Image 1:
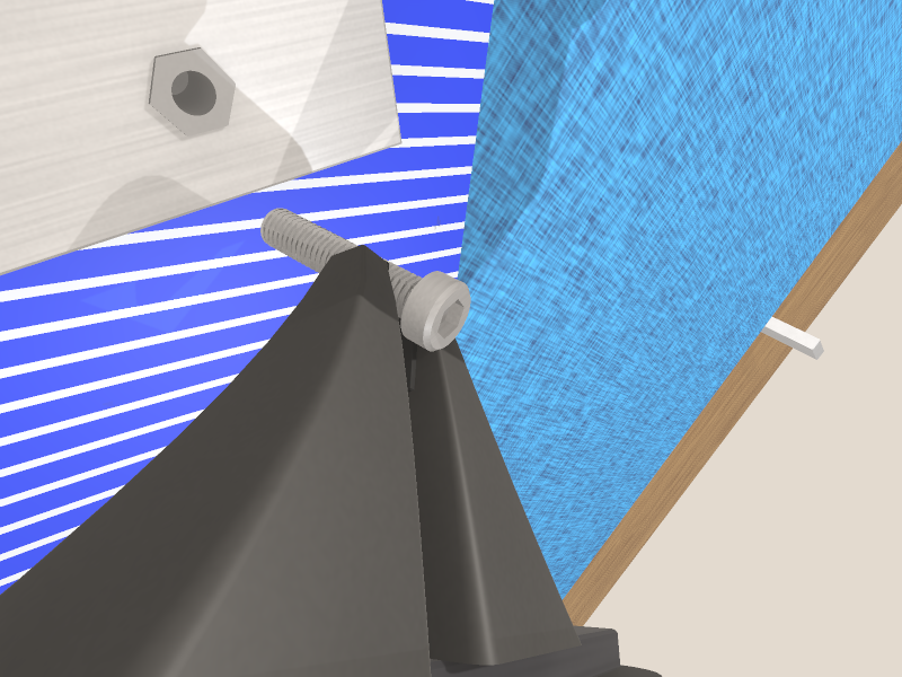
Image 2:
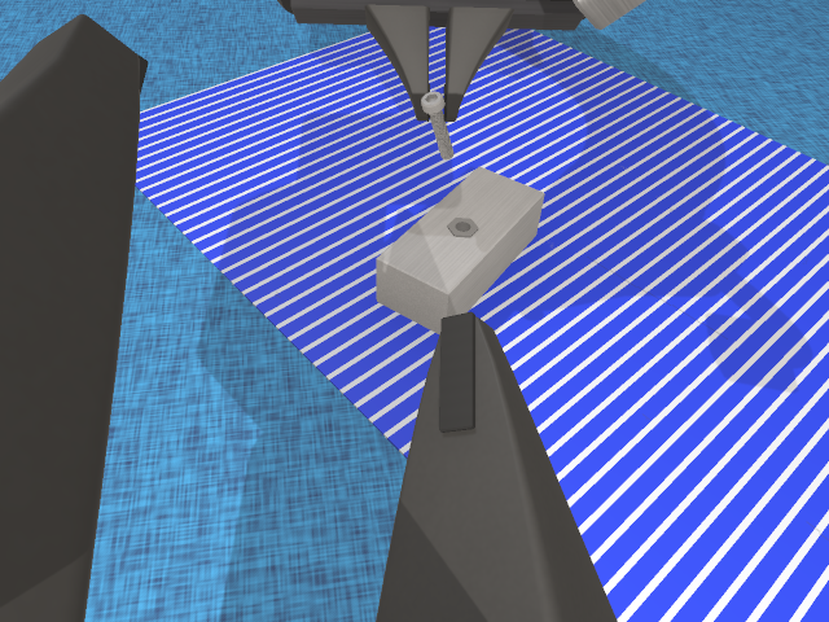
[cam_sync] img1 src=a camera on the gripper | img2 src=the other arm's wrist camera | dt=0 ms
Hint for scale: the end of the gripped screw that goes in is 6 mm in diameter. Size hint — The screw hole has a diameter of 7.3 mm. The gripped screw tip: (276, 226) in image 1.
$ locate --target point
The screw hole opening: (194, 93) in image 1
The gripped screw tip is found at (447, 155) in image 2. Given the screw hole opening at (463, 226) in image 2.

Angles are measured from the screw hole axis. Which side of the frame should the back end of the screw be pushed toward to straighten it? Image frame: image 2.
Right
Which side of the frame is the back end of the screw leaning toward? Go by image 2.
Left
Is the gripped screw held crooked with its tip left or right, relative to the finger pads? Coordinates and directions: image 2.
right
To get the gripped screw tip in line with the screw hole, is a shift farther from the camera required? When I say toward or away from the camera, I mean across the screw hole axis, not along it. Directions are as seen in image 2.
no
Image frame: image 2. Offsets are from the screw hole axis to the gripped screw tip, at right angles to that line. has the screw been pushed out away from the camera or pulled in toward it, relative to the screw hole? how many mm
pushed out away from the camera, 7.3 mm
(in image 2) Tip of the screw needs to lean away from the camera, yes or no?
No
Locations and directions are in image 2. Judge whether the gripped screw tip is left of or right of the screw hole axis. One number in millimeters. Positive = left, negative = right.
9.8
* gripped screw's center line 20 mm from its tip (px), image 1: (377, 280)
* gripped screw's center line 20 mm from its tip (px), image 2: (438, 121)
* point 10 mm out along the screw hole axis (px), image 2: (464, 209)
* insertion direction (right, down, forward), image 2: [-0.03, 0.70, 0.71]
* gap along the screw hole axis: 33.7 mm
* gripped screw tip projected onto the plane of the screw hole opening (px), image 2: (443, 215)
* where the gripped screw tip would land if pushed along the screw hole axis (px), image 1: (211, 163)
